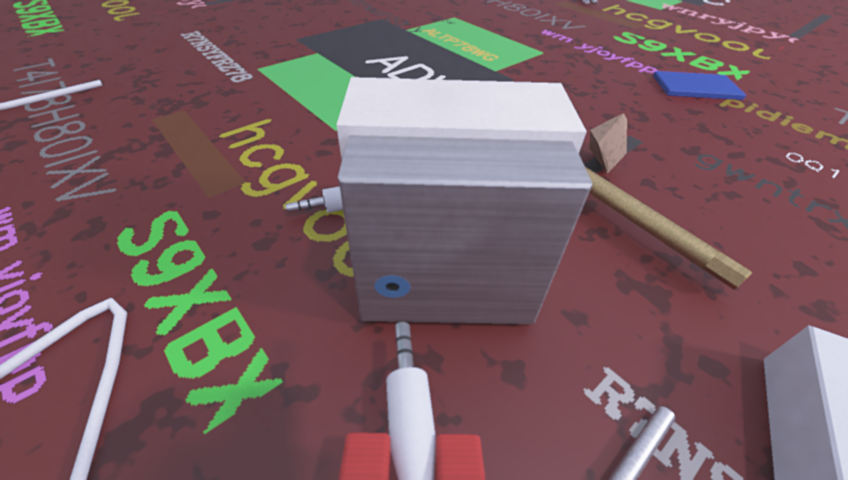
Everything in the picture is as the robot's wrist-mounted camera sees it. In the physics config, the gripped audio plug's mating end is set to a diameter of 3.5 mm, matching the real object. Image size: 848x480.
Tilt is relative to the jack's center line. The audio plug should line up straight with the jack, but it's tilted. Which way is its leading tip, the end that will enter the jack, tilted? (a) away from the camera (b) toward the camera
a
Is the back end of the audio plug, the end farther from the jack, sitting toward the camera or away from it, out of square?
Toward the camera
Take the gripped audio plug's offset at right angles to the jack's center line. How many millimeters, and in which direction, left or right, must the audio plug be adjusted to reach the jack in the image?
2.9 mm, left
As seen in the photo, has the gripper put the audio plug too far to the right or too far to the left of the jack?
It has put it too far to the right.
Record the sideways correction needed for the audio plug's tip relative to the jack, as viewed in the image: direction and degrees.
Right, 7°
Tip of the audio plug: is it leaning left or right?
Left.
